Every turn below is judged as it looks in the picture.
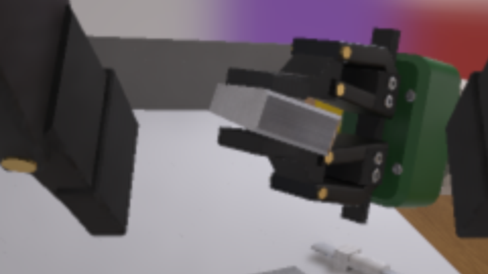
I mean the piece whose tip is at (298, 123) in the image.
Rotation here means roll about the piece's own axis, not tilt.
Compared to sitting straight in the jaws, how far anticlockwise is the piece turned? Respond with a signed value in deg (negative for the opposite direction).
-10
